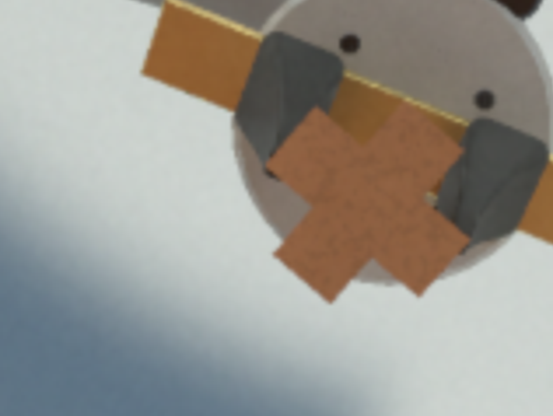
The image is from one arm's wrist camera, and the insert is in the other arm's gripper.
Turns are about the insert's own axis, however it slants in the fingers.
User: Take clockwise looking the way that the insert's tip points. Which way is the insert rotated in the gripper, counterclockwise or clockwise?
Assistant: Counterclockwise

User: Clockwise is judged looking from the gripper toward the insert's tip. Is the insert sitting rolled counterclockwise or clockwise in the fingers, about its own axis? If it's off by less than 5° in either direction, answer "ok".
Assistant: Counterclockwise

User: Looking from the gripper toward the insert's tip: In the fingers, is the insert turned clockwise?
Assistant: No

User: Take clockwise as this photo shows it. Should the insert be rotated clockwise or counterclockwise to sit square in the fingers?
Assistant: Counterclockwise
